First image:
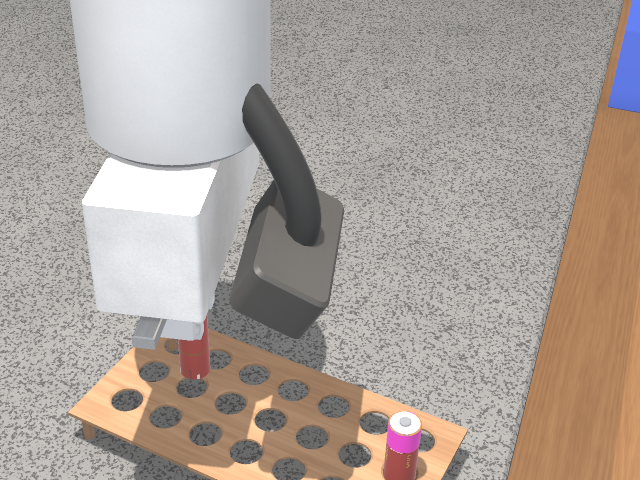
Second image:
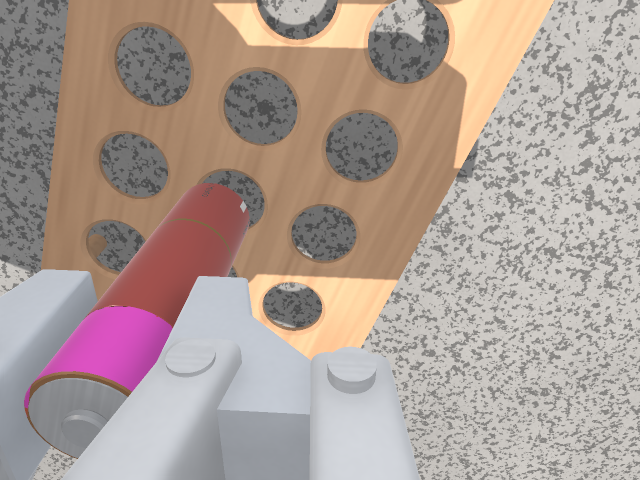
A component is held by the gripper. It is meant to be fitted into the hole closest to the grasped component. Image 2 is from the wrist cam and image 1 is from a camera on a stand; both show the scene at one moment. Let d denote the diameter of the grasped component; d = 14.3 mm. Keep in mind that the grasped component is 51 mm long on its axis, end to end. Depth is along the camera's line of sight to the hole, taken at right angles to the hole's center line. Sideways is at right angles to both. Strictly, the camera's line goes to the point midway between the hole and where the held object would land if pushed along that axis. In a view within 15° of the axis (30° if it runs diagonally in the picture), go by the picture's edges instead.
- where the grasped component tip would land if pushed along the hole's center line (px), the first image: (196, 384)
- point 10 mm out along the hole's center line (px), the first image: (190, 370)
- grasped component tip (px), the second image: (214, 215)
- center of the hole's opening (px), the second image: (230, 204)
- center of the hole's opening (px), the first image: (191, 385)
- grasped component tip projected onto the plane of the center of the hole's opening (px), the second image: (226, 194)
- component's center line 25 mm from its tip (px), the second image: (170, 288)
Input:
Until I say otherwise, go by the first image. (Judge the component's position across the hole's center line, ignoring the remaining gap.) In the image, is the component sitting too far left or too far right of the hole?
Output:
Right
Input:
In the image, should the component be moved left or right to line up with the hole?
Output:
Left
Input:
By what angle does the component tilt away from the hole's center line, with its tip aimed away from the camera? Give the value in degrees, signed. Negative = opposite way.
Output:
-1
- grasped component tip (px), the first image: (195, 369)
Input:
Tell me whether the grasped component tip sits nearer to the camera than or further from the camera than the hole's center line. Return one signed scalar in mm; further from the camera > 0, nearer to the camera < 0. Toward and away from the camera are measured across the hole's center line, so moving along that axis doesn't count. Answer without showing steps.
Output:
0
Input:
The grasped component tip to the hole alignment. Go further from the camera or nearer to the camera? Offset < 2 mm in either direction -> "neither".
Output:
neither
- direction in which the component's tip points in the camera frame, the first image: [-0.03, 0.81, 0.59]
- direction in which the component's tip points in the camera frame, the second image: [0.06, -0.48, 0.88]
